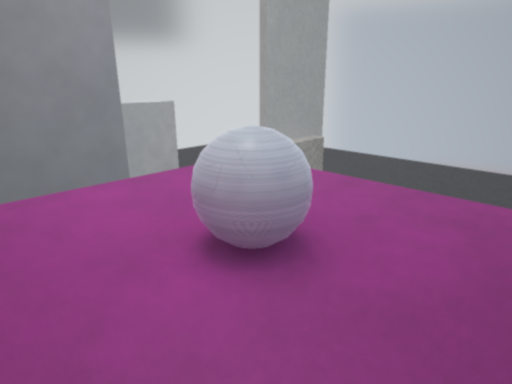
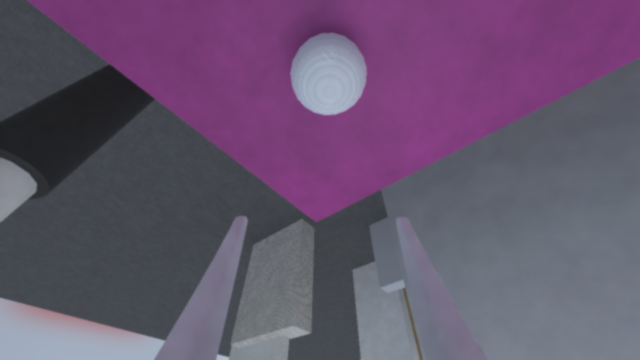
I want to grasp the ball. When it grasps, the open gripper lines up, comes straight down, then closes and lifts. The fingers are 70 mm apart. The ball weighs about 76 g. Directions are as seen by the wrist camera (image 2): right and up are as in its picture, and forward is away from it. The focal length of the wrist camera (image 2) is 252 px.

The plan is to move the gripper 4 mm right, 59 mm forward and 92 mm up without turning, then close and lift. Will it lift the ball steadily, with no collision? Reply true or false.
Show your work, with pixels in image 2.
Open fingertips: (277, 75) and (376, 75)
Their height above the table: 64 mm
Way in: clear.
Between the pads: nothing. They close 4 mm short of it.
Answer: false

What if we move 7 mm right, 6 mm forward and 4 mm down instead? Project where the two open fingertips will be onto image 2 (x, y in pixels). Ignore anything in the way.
(264, 224) and (405, 225)

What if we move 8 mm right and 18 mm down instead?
(264, 257) and (413, 257)

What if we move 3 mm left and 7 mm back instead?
(235, 221) and (394, 222)

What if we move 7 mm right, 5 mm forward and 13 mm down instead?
(264, 243) and (407, 243)

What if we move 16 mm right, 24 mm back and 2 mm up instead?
(271, 224) and (458, 225)

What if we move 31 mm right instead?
(312, 218) and (462, 219)

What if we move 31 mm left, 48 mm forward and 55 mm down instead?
(220, 291) and (326, 291)
